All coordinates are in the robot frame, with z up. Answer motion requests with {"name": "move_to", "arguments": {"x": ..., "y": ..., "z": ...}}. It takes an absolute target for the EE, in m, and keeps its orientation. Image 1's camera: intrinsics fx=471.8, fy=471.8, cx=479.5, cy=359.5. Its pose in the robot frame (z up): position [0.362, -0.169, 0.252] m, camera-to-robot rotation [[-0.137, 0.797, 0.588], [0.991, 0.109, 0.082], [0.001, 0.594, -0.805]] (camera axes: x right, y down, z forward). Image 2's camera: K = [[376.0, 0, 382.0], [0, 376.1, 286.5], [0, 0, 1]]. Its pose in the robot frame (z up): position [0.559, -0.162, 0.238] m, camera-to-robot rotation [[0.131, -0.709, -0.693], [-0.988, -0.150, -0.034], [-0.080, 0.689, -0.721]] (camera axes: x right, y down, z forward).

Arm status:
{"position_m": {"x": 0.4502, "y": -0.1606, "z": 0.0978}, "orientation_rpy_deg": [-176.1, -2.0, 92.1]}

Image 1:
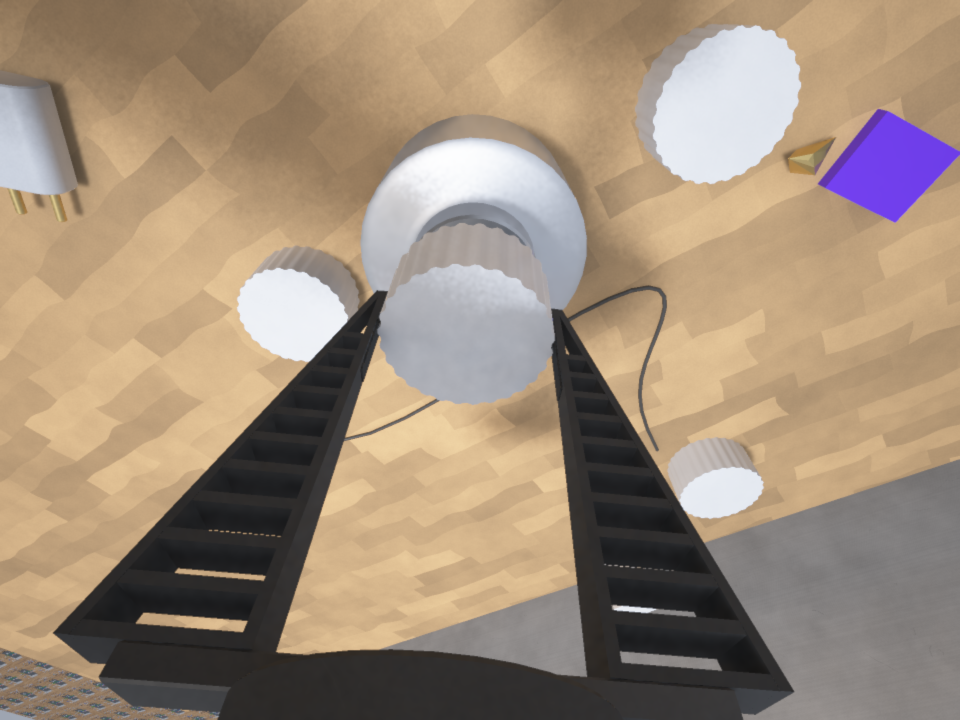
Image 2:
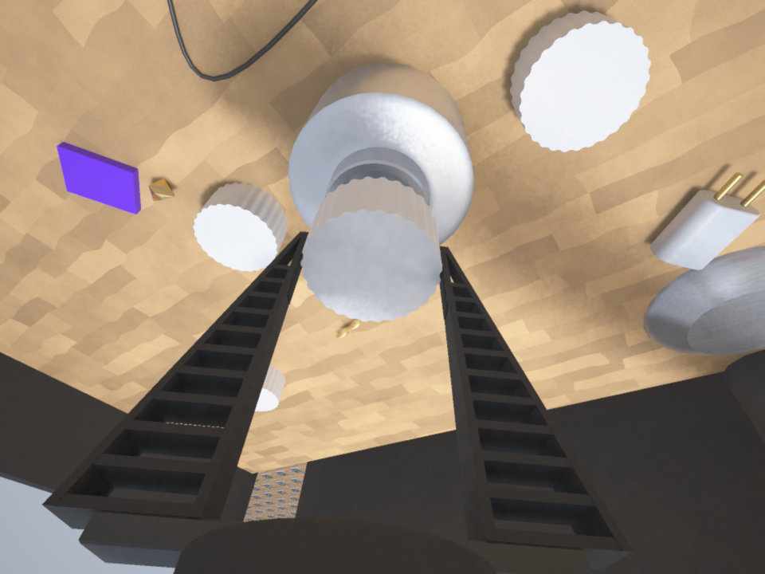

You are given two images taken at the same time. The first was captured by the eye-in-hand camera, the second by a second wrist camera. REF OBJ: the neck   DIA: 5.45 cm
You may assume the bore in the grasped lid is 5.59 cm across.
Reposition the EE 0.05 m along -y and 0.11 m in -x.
{"name": "move_to", "arguments": {"x": 0.3402, "y": -0.2106, "z": 0.0978}}
